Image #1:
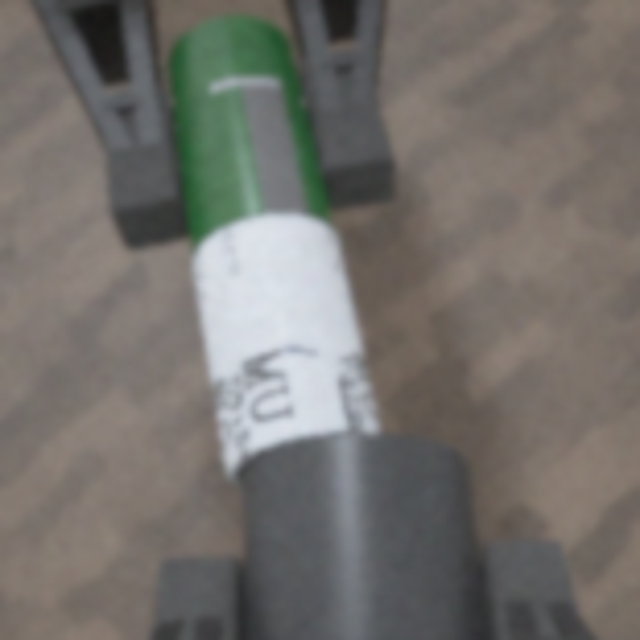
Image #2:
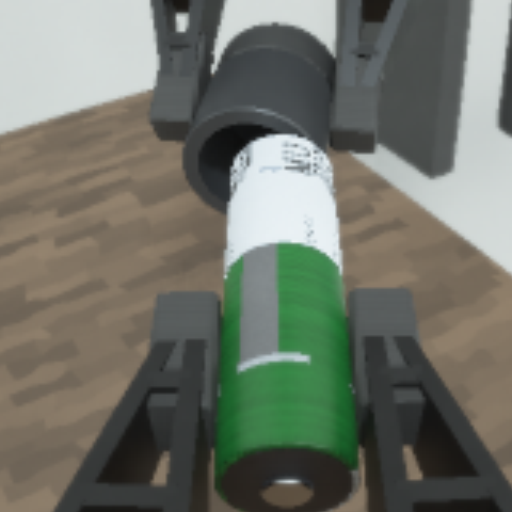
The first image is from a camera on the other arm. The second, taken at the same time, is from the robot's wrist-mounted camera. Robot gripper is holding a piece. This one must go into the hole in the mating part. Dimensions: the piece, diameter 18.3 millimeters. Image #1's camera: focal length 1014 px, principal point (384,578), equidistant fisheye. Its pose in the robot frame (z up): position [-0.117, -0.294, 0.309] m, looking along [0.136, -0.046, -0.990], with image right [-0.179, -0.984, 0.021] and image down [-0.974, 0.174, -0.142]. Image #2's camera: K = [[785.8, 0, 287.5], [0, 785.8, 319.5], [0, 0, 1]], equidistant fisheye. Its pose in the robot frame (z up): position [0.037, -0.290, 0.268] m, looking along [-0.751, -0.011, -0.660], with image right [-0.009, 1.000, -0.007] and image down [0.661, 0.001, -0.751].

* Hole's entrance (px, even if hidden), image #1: (357,474)
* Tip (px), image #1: (306,466)
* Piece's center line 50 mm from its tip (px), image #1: (242,132)
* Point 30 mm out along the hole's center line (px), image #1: (346,256)
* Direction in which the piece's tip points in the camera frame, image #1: [0.20, 0.96, -0.21]
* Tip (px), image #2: (281,175)
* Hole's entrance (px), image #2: (251,169)
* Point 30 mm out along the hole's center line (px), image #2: (219,283)
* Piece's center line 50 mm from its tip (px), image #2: (285,392)
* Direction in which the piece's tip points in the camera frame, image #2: [-0.02, -0.72, 0.70]
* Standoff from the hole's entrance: 1.4 mm
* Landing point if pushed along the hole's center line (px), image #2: (282,171)
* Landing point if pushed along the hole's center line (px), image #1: (306,477)
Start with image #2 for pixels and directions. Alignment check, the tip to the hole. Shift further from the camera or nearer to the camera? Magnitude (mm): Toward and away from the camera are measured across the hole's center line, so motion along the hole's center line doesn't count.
Further, 1.4 mm
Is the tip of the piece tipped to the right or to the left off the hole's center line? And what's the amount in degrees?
Left, 8°
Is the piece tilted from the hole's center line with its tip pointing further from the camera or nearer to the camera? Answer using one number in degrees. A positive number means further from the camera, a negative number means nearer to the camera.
+4
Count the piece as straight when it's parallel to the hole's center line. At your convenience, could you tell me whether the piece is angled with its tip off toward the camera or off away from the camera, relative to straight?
Away
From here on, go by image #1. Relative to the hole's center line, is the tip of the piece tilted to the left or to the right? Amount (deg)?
Right, 9°
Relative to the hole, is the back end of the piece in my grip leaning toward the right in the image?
No
